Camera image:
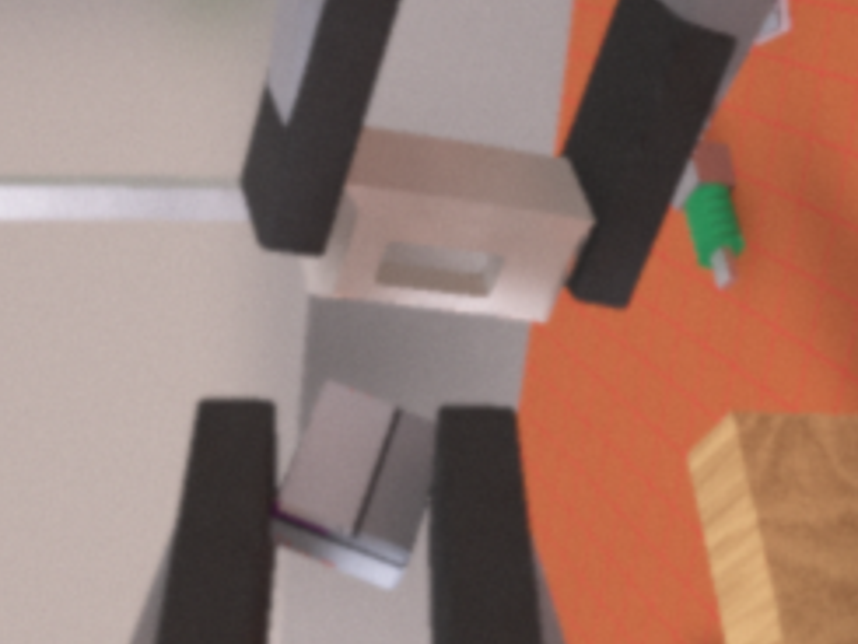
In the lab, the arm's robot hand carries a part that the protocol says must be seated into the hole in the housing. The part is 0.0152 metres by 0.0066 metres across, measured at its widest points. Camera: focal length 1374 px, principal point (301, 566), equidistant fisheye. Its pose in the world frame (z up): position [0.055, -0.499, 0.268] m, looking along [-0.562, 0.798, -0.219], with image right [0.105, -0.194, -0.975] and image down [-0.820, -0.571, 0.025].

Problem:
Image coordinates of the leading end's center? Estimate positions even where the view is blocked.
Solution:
(381, 419)
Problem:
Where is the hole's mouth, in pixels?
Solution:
(439, 270)
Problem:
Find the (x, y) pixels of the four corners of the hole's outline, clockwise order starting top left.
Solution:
(387, 240), (507, 256), (489, 299), (371, 284)
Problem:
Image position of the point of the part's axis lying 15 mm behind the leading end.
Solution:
(349, 508)
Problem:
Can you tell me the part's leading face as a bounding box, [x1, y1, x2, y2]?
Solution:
[318, 381, 445, 457]
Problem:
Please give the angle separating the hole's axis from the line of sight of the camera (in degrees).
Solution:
42
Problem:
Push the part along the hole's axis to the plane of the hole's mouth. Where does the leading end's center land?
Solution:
(352, 288)
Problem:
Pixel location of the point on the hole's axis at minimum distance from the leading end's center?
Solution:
(477, 399)
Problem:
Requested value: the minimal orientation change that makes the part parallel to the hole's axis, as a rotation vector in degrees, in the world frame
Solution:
[22, -7, -1]
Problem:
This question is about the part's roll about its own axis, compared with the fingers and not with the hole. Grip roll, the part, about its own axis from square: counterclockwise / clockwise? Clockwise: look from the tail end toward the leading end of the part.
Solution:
Clockwise
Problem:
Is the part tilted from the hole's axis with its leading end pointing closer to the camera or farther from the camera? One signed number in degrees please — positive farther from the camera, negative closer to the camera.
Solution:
11
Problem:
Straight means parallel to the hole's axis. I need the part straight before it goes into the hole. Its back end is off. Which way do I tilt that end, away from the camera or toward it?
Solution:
Away from the camera.
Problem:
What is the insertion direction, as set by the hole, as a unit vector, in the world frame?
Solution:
[0.30, 0.95, -0.04]
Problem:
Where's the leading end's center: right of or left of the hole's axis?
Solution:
Left
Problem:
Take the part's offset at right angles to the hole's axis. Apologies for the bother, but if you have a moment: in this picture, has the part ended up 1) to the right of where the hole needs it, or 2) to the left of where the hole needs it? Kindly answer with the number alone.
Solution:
2
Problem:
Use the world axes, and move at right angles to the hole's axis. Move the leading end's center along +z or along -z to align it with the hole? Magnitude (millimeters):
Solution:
10.6 mm -z
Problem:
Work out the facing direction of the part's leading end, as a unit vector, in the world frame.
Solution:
[0.24, 0.87, -0.42]
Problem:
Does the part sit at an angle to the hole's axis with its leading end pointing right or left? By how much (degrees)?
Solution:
20 degrees right
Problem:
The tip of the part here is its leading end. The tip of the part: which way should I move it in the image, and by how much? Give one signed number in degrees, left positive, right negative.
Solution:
20°
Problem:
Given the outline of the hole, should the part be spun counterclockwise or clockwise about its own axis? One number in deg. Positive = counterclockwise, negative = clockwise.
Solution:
1
